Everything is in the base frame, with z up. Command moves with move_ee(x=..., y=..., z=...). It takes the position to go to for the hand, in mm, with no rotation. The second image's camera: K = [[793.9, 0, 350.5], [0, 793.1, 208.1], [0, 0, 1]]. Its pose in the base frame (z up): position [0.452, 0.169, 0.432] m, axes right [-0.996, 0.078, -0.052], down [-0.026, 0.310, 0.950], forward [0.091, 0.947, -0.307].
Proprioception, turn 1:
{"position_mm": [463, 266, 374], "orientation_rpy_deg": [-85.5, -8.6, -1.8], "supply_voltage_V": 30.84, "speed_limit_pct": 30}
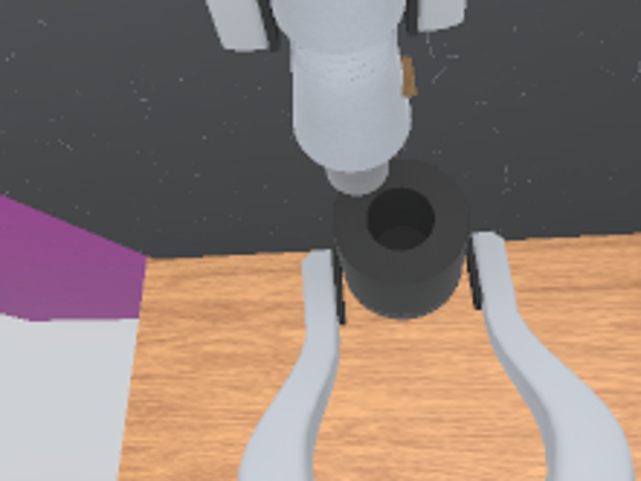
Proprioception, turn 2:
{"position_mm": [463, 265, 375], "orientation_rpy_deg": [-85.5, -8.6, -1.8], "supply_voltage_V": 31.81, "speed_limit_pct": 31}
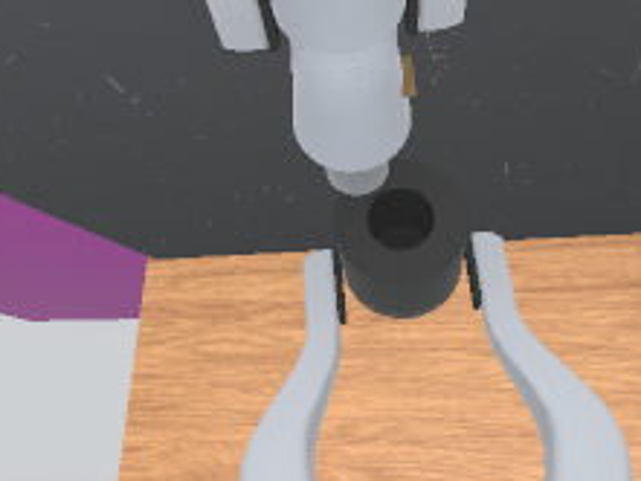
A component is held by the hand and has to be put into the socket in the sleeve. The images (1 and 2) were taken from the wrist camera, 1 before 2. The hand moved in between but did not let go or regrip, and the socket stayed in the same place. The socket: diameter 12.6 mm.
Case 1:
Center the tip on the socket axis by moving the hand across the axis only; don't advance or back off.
move_ee(x=455, y=264, z=384)
